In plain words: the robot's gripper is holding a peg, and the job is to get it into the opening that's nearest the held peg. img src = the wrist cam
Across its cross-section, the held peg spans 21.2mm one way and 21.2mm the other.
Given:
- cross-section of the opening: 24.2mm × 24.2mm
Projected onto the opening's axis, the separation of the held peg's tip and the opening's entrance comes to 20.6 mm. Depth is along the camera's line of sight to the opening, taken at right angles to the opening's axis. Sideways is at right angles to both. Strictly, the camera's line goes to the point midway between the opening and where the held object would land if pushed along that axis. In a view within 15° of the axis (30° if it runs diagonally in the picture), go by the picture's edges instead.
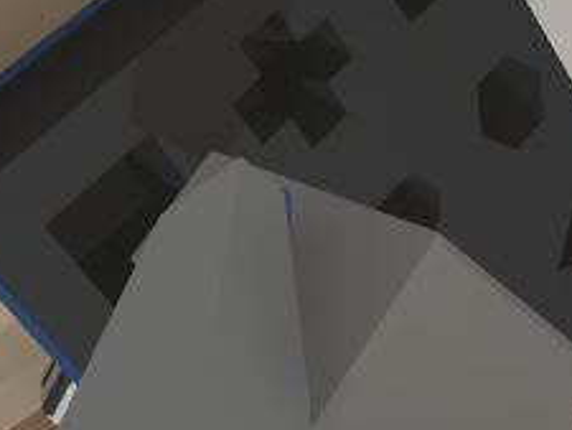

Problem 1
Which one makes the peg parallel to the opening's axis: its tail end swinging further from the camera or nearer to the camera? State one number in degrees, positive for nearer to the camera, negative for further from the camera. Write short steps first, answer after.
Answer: If it were straight, the peg would be seen about 28° from end-on
It's seen about 17° from end-on
Its tail end leans 28 - 17 = 11° nearer to the camera, so its leading end points further from the camera
Answer: -11
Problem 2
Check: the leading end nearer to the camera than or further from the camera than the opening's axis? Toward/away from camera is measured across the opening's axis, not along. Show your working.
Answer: Leading end at [219, 240], opening at [138, 226]
Gap along the axis ≈ 20.6 mm
Pushed straight in, it lands at [172, 217]
Its miss has a component of 25.7 px further from the camera
Scale that way ≈ 4.95 px/mm
Offset = 25.7 / 4.95 = 5.2 mm
Answer: Further
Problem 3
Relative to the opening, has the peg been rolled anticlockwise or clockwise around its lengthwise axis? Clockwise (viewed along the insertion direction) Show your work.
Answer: Across its leading end, its midline runs from [183, 290] to [255, 191]
Matched to the opening, that would run from [174, 281] to [263, 200]
So it's rolled about 13° anticlockwise
Answer: Anticlockwise
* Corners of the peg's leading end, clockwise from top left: [211, 157], [298, 225], [228, 324], [136, 256]
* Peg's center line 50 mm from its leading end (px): [322, 314]
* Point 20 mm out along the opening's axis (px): [181, 250]
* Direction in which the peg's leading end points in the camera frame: [-0.35, 0.08, 0.94]
